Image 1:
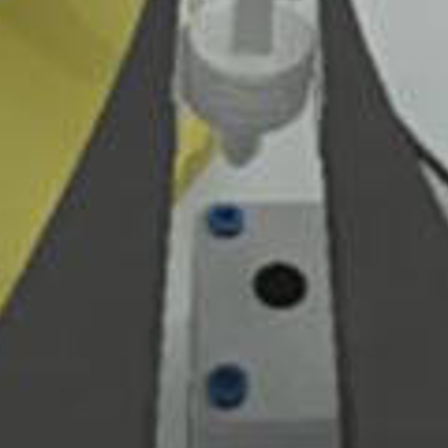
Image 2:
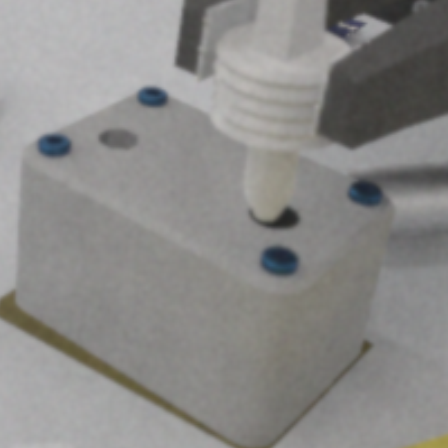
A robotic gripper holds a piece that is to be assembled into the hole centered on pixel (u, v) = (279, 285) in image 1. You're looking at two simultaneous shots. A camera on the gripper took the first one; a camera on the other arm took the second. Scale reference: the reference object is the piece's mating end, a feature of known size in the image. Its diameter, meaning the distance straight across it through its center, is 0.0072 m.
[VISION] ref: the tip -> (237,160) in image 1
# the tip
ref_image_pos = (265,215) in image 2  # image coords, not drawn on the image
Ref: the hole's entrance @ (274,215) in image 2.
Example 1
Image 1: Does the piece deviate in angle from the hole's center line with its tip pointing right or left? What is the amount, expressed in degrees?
3 degrees left

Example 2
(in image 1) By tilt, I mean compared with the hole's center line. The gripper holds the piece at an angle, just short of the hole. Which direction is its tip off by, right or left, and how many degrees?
Left, 3 degrees
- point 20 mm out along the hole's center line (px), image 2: (293,109)
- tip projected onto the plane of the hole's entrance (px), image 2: (255,271)
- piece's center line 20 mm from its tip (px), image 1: (246,67)
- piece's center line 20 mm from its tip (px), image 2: (281,93)
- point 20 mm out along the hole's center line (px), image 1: (285,196)

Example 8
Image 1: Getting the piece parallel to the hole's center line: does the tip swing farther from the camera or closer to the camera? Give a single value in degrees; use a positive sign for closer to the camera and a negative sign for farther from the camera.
0
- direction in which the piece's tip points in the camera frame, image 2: [-0.07, 0.88, 0.46]
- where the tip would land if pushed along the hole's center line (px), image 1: (236,203)

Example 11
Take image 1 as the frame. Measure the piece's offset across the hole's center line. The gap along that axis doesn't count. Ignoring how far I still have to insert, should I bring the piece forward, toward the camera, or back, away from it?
I should bring it forward.

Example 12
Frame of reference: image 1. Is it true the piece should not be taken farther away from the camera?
Yes

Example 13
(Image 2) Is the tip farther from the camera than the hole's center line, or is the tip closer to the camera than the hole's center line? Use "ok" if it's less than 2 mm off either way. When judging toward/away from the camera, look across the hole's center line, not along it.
closer
